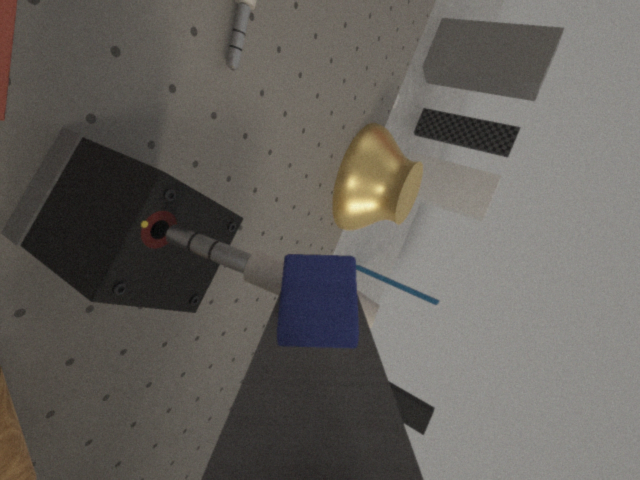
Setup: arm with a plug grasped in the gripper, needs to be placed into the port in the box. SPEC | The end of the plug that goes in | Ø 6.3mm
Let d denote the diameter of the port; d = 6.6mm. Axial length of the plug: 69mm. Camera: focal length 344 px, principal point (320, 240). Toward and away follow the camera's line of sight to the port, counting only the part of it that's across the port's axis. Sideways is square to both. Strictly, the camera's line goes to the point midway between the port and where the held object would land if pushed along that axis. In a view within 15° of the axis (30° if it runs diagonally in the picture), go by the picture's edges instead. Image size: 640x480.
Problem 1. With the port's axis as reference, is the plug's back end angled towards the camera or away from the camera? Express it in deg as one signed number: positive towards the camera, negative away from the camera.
-11
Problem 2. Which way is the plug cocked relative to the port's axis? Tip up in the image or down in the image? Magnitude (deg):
down, 5 degrees
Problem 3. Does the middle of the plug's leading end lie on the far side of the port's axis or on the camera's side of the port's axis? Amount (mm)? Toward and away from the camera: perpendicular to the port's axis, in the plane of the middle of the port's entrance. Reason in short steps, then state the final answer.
Tip at (170, 232), port at (159, 229)
Gap along the axis ≈ 2.5 mm
Pushed straight in, it lands at (165, 229)
Its miss has a component of 5.0 px away from the camera
Scale that way ≈ 2.52 px/mm
Offset = 5.0 / 2.52 = 2.0 mm
=> far side, 2.0 mm
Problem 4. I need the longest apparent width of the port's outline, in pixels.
21 px
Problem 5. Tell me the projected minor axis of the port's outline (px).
17 px
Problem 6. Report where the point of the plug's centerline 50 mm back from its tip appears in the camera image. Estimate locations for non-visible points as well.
(313, 290)
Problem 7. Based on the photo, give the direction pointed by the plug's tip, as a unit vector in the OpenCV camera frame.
[-0.91, -0.34, 0.23]
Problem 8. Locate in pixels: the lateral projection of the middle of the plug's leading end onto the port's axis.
(164, 232)
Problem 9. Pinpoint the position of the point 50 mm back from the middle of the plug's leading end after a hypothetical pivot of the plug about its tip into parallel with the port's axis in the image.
(296, 299)
